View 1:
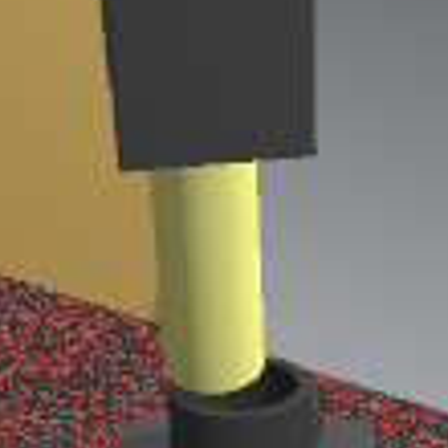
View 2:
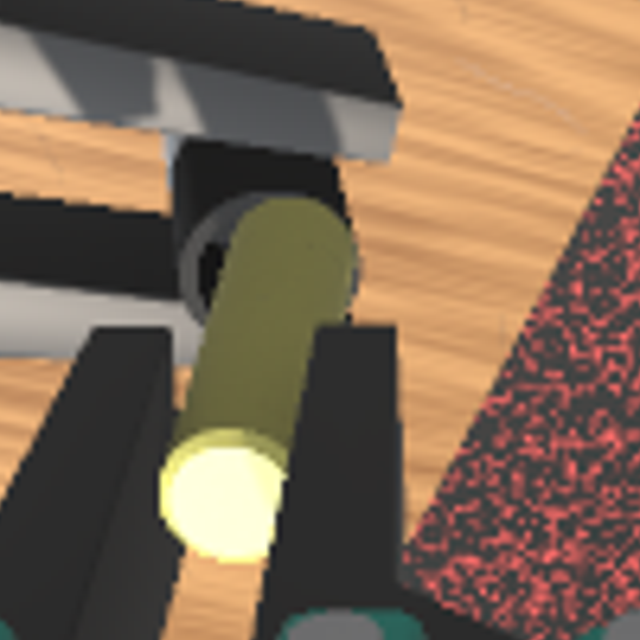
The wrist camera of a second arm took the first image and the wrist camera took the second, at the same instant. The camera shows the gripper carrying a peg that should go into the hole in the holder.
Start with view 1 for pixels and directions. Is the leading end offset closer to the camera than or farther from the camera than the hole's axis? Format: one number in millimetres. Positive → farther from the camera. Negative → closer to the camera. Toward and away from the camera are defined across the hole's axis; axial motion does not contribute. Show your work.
View 1: leading end at [215, 370], hole at [240, 384]
View 2: leading end at [293, 250], hole at [270, 273]
Let g be the gap along the axis, d the offset away from view 1's camera, and s the offset to the right in view 1
s ≈ -2.2 mm
In view 1 it looks 1.4 mm out along the axis: 0.9 g + 0.44 d = 1.4
In view 2 it looks 1.9 mm across the axis (right is positive): 0.98 d - 0.19 s = 1.9
Solving: g = 0.8 mm, d = 1.5 mm
Final answer: 1.5

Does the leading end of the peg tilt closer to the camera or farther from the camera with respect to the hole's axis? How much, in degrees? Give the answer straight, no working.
11° farther
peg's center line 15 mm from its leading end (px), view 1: [206, 230]
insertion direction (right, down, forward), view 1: [-0.03, 0.91, 0.41]
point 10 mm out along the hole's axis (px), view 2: [282, 338]
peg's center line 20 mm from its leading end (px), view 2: [262, 377]
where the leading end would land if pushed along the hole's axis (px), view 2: [292, 245]
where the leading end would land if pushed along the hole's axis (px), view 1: [215, 378]

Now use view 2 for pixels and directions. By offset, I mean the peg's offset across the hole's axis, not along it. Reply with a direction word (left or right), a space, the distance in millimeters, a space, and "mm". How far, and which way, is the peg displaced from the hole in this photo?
right 1.9 mm
